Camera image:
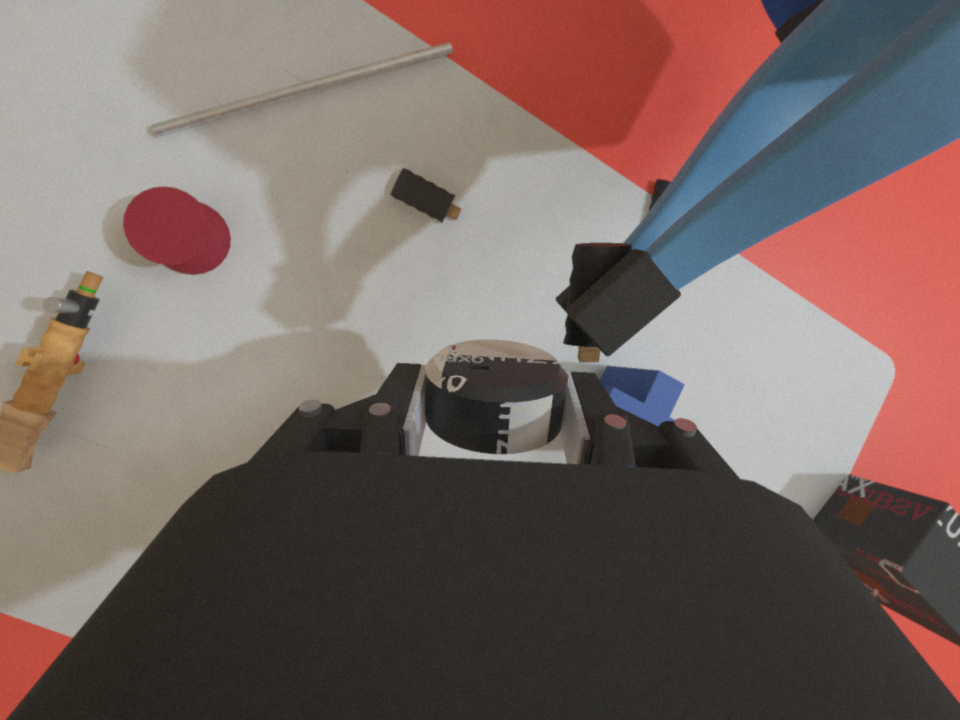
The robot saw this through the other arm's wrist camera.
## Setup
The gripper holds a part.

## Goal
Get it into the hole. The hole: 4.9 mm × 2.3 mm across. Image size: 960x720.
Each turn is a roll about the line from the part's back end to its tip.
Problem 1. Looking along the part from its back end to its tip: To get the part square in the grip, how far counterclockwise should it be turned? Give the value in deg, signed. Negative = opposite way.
0
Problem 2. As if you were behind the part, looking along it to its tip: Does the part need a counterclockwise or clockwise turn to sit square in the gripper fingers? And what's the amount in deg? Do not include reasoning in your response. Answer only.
0°
